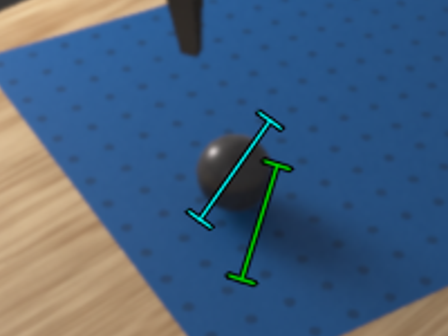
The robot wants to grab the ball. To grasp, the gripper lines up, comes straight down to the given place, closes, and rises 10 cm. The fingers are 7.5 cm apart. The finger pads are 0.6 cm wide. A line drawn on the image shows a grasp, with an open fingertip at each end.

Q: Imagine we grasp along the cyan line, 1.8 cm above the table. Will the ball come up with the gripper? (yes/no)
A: yes
